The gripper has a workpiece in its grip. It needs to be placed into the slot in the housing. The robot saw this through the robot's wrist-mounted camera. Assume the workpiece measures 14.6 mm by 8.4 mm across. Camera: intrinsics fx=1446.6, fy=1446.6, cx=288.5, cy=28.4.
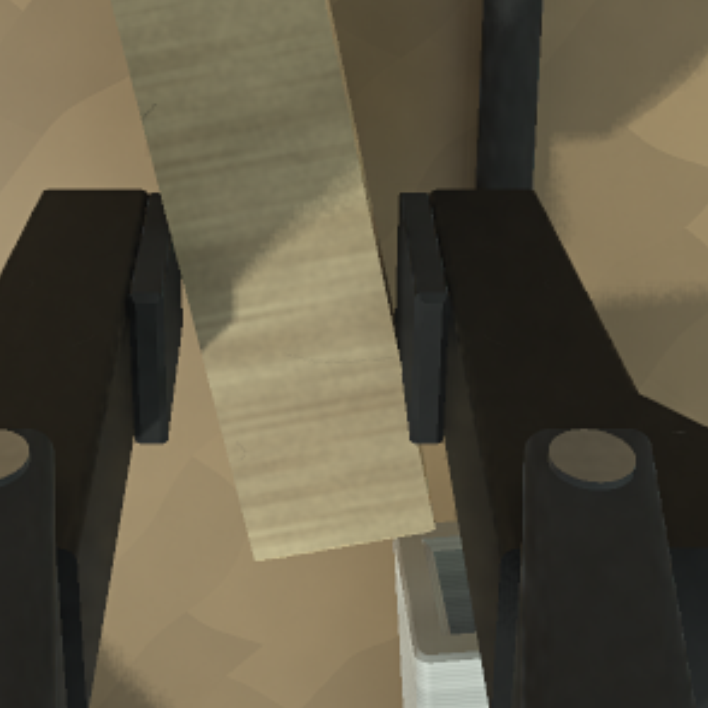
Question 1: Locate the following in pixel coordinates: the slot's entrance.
(540, 575)

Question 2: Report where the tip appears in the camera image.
(344, 517)

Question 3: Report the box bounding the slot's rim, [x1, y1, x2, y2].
[432, 527, 656, 627]

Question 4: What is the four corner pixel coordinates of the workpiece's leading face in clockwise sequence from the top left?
(265, 503), (420, 476), (428, 532), (263, 560)

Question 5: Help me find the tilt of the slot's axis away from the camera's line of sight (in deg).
51 degrees

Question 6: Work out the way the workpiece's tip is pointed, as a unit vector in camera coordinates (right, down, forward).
[0.20, 0.93, 0.31]

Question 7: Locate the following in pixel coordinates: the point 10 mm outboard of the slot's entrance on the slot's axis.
(537, 472)

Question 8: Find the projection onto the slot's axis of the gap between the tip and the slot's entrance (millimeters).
7 mm

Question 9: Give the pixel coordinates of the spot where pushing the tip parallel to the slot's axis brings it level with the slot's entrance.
(349, 588)

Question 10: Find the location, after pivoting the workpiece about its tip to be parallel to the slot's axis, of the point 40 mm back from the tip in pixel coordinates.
(312, 57)

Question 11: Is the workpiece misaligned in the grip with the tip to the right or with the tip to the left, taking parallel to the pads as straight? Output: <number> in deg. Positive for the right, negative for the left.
12

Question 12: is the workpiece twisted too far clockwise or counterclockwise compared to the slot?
clockwise

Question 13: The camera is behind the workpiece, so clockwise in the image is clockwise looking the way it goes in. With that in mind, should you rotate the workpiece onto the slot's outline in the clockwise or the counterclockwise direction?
Rotate it in the counterclockwise direction.

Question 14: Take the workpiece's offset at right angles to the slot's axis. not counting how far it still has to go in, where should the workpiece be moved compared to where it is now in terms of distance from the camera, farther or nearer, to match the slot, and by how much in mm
farther, 1 mm

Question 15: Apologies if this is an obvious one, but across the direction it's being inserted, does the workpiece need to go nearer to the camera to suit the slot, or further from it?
further

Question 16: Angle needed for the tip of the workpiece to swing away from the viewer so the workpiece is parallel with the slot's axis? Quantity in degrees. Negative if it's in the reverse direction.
-1

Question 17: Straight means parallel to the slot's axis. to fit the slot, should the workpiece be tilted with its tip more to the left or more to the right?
left

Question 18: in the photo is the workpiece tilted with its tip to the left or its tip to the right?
right

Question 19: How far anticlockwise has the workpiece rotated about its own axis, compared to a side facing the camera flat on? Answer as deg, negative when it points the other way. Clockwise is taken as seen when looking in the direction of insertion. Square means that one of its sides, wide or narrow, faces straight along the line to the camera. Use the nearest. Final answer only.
-6

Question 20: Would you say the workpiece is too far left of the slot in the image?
Yes

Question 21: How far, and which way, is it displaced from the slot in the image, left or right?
16 mm left
